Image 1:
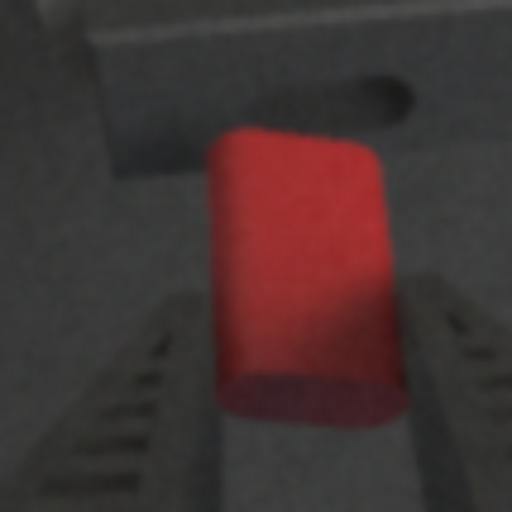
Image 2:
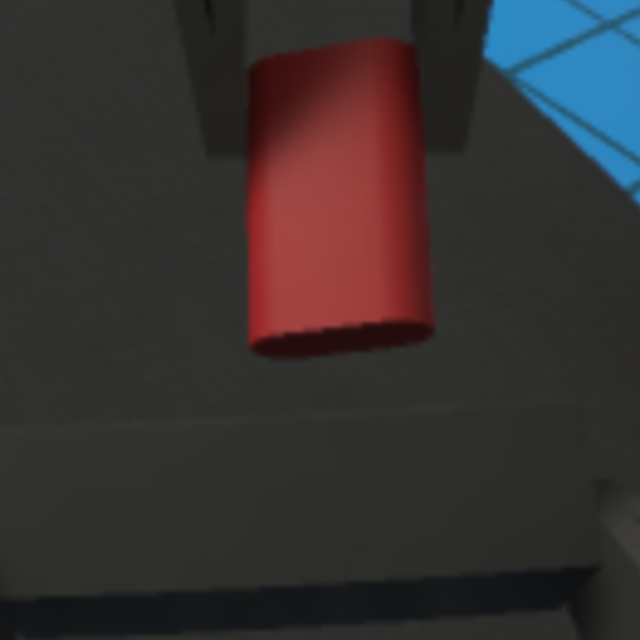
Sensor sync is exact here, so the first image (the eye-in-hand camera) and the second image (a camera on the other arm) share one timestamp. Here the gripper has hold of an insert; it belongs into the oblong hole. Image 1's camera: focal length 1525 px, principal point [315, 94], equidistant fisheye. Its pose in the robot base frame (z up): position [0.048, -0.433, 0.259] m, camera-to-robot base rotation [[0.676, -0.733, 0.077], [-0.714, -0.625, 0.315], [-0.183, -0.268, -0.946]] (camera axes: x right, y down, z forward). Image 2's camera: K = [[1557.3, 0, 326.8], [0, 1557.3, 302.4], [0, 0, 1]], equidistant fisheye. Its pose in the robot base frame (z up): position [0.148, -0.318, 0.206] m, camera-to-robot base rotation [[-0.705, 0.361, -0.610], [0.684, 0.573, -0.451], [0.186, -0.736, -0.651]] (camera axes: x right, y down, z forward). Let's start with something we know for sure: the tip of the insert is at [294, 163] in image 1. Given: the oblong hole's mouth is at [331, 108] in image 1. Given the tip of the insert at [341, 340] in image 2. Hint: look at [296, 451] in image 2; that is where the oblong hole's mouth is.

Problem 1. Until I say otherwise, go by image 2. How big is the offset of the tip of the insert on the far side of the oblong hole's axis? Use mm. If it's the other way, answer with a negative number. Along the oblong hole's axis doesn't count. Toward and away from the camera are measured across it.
-2.7
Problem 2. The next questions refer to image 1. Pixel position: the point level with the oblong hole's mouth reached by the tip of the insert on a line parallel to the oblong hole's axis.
[285, 95]
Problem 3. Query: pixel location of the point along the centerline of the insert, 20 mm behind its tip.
[306, 310]
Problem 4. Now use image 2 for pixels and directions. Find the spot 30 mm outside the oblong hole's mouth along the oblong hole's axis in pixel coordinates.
[280, 176]
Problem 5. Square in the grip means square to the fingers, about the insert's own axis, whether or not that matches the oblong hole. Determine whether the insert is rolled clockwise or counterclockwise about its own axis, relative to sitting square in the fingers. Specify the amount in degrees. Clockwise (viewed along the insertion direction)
clockwise, 18 degrees
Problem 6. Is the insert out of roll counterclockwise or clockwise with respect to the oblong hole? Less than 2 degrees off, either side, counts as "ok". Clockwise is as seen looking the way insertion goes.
clockwise
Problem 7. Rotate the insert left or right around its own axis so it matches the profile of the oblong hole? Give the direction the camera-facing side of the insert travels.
right
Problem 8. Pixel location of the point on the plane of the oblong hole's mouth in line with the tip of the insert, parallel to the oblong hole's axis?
[348, 441]
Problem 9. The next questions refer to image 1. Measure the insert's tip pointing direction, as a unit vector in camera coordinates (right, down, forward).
[-0.07, -0.70, 0.71]
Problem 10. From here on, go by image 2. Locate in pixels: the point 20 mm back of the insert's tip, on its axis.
[335, 157]
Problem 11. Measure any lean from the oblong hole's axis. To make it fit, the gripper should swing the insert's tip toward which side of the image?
Right
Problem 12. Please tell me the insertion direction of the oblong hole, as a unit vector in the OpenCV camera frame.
[0.06, 0.93, -0.35]
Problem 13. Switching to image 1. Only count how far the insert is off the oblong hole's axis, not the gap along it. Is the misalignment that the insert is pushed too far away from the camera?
No
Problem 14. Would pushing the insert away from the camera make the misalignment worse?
No
